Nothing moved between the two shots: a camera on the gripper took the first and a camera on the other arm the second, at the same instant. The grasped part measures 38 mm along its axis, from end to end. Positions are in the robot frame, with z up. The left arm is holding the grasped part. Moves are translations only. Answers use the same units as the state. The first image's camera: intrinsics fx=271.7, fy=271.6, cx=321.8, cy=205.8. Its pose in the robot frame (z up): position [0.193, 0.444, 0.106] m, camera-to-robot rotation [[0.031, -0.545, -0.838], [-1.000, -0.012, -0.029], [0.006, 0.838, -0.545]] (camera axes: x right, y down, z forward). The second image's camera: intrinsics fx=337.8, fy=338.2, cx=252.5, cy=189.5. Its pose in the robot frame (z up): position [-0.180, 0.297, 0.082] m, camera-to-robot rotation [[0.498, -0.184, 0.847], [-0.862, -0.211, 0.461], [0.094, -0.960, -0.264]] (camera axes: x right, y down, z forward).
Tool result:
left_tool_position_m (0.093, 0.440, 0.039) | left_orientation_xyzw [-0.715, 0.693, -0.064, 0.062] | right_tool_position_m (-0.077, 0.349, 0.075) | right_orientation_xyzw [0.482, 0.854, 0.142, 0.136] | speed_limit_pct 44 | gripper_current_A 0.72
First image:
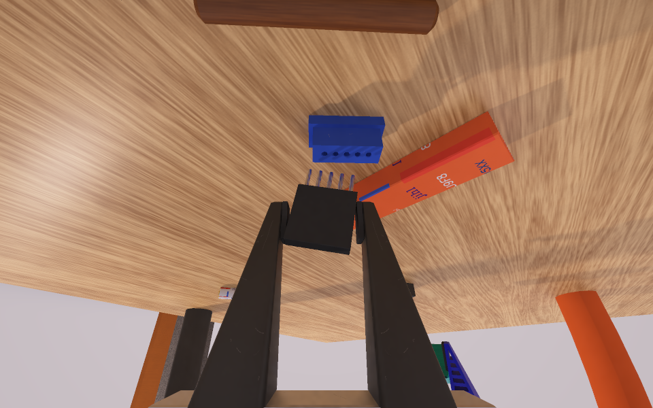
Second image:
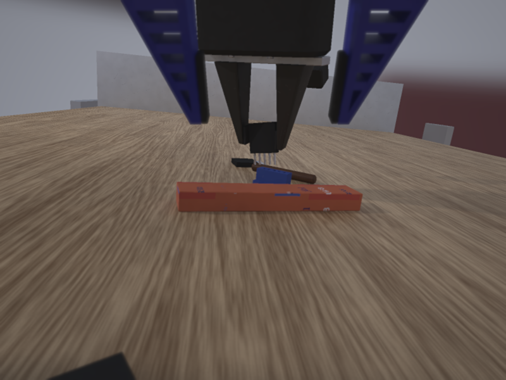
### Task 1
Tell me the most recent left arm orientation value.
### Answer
[-0.715, 0.693, -0.064, 0.062]

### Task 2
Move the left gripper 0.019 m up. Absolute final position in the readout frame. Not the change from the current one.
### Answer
(0.093, 0.440, 0.058)

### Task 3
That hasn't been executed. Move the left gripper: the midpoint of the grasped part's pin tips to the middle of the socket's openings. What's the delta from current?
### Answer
(0.007, -0.007, -0.005)
